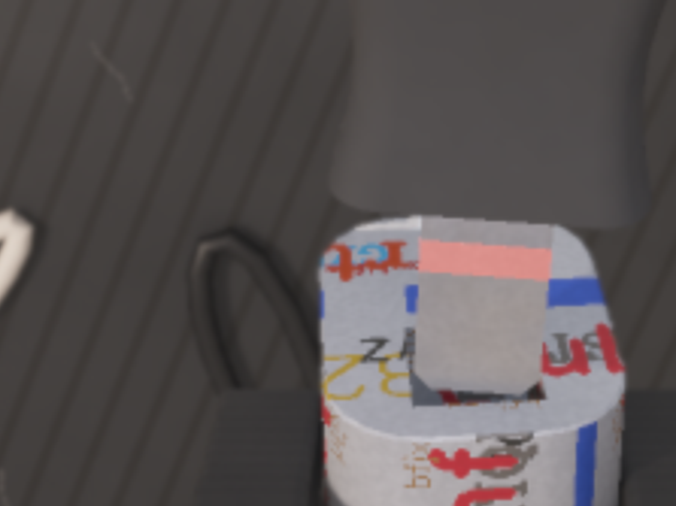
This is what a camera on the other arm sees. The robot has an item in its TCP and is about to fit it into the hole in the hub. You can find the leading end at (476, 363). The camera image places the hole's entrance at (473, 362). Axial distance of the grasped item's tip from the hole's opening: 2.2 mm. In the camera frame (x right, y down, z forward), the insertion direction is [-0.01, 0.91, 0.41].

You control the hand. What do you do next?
Tilt the item's back end 3° to the left, pivoting on its leading end. Twist it 8° anticlockwise, as seen from its back end. Shift the item 3.2 mm away from the viewer. Then guide it straight in.
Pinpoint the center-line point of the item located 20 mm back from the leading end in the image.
(492, 155)
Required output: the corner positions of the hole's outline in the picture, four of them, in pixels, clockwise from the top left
(404, 326), (529, 320), (547, 399), (412, 406)
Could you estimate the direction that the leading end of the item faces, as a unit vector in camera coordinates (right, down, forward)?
[-0.06, 0.90, 0.43]
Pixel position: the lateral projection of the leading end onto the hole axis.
(473, 340)
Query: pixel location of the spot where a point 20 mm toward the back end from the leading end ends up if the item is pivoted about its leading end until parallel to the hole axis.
(479, 153)
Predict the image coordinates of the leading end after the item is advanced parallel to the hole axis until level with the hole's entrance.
(476, 385)
